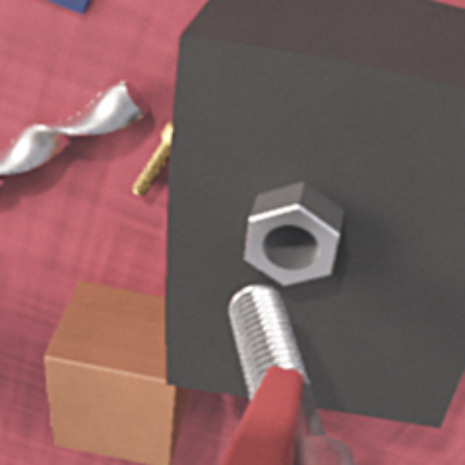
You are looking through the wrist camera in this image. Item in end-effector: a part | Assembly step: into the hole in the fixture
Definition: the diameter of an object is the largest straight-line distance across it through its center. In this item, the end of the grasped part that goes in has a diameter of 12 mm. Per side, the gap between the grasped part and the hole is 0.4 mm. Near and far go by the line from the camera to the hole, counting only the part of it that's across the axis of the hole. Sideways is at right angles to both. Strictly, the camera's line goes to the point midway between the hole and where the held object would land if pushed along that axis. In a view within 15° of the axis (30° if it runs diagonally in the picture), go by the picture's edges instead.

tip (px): (255, 305)
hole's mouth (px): (290, 248)
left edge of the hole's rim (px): (262, 241)
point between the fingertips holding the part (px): (283, 420)
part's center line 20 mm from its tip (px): (272, 368)
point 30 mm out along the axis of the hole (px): (268, 342)
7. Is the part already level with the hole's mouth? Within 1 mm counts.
no
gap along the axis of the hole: 12.2 mm
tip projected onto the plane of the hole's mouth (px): (264, 270)
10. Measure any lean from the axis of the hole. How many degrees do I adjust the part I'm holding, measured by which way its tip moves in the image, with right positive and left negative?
19.1°
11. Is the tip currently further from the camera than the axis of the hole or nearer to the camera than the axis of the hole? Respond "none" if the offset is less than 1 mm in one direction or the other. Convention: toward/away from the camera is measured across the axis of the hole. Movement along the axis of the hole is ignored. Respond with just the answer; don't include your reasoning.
further
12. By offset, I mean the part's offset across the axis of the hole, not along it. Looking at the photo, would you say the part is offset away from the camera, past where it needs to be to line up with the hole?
Yes
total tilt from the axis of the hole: 20.1 degrees
